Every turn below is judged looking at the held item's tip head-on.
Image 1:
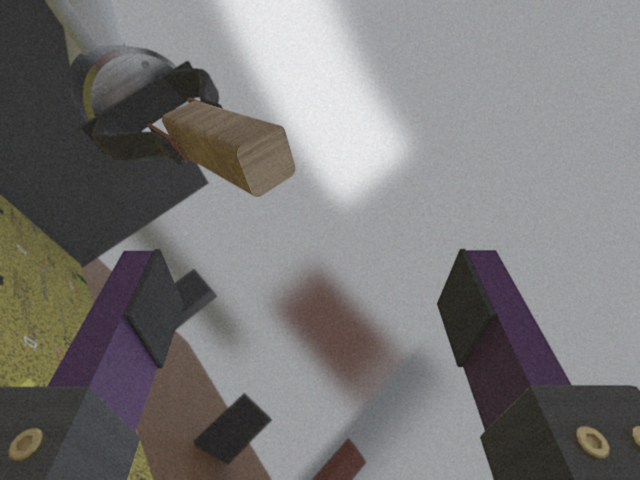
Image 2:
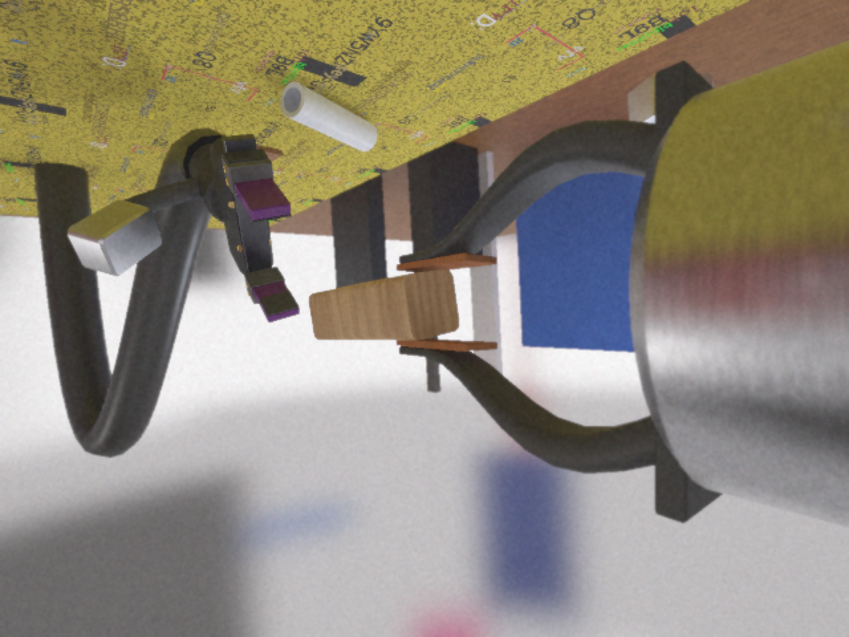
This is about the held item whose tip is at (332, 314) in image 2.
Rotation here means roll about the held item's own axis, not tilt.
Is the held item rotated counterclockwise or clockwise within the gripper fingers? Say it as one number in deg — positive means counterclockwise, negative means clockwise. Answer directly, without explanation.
-9

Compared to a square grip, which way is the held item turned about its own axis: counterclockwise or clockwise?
Clockwise
